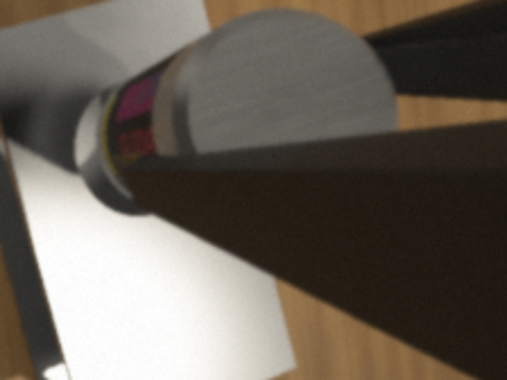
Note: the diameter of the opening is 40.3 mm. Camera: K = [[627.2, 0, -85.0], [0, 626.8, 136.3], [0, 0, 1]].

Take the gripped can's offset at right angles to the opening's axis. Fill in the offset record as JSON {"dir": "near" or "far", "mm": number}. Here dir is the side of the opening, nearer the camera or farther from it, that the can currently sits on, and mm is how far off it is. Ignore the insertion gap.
{"dir": "near", "mm": 5}
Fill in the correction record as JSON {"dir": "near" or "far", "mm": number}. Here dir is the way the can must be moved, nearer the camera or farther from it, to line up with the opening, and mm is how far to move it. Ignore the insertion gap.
{"dir": "far", "mm": 5}
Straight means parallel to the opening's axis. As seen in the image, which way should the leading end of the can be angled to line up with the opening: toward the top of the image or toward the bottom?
top
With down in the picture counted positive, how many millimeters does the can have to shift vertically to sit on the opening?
2 mm
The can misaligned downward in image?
No
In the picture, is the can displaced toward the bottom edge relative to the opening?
No
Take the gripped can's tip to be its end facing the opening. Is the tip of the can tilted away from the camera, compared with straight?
Yes
